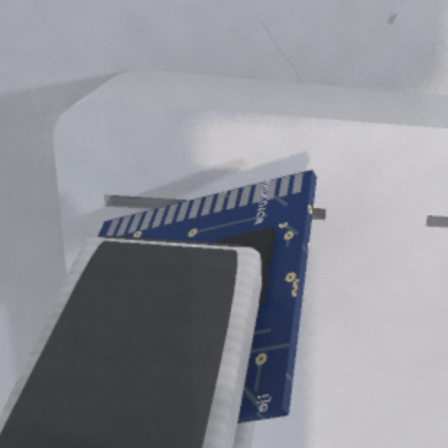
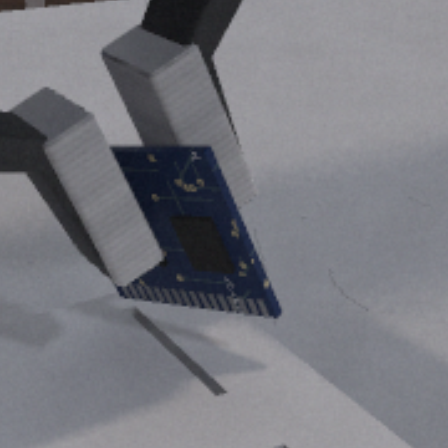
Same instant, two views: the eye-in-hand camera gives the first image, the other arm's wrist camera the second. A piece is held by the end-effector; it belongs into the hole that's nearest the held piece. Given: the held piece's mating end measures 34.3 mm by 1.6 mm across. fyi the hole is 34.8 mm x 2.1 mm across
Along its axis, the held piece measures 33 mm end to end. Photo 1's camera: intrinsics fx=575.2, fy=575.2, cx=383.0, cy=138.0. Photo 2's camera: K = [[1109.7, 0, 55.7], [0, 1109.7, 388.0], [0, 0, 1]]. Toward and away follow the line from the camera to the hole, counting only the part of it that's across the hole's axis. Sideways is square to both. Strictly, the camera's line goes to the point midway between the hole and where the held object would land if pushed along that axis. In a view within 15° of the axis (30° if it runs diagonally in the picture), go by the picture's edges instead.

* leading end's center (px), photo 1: x=206, y=198
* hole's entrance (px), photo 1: x=217, y=207
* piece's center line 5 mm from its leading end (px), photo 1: x=198, y=225
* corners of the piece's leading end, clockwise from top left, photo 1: x=104, y=220, x=312, y=168, x=317, y=175, x=111, y=226
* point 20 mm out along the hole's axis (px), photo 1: x=184, y=280
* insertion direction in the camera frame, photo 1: [-0.06, -0.35, 0.93]
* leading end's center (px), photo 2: x=197, y=305
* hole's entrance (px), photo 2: x=172, y=347
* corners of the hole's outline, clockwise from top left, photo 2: x=124, y=309, x=134, y=306, x=228, y=392, x=216, y=395
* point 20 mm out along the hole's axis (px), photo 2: x=167, y=241
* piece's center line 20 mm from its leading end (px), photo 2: x=151, y=213
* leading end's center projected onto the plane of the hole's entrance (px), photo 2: x=198, y=340
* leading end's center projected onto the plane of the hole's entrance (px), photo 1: x=216, y=179
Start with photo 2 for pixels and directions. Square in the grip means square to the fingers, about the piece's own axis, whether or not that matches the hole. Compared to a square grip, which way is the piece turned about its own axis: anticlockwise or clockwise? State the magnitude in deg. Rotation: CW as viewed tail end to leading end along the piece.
26° anticlockwise
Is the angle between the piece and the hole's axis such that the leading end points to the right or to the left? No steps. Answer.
right
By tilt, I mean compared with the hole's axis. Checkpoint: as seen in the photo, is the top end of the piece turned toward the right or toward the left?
left
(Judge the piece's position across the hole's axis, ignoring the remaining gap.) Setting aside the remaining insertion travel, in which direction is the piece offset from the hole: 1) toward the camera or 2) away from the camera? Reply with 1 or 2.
2
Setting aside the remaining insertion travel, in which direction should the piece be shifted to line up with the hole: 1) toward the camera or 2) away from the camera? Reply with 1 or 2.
1
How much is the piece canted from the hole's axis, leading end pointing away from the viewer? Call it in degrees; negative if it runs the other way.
9
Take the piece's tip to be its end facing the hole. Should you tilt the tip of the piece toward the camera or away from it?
toward
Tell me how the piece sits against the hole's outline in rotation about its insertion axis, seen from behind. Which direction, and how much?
Counterclockwise, 26 degrees
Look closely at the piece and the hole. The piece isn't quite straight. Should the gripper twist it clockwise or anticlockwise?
clockwise
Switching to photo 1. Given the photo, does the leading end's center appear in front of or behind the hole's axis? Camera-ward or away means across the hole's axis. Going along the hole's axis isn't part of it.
in front
